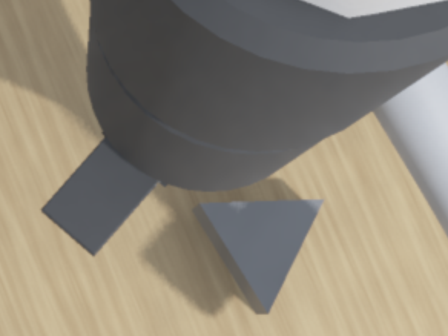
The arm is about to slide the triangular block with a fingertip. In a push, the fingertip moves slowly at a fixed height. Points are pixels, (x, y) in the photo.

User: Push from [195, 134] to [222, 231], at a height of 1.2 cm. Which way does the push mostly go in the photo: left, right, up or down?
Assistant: down

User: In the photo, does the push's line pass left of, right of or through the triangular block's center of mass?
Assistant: Left of it

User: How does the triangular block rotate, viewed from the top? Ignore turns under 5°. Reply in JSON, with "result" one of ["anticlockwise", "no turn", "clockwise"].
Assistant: {"result": "anticlockwise"}
